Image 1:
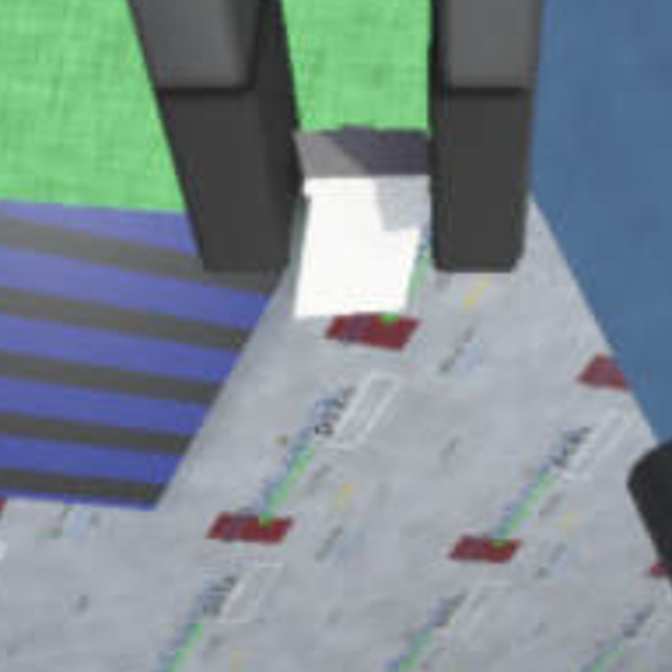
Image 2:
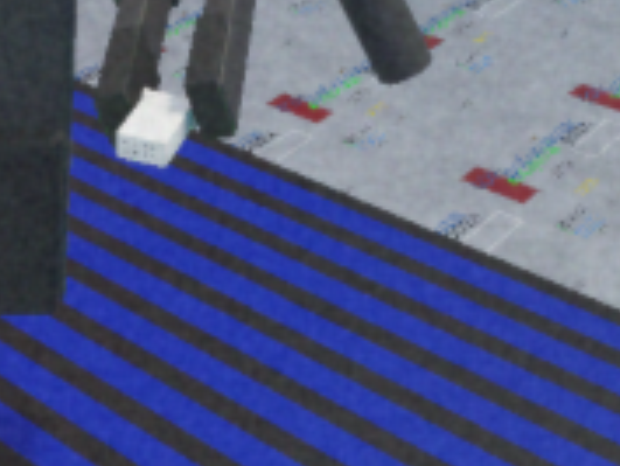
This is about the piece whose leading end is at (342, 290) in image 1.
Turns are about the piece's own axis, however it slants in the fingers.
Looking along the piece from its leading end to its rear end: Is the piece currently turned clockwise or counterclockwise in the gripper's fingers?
Clockwise
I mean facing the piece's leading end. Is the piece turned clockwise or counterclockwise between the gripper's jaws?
Clockwise
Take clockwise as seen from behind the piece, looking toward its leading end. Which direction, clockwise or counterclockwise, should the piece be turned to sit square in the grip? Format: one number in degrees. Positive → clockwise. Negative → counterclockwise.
15
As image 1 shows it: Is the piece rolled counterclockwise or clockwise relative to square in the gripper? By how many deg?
Counterclockwise, 15°
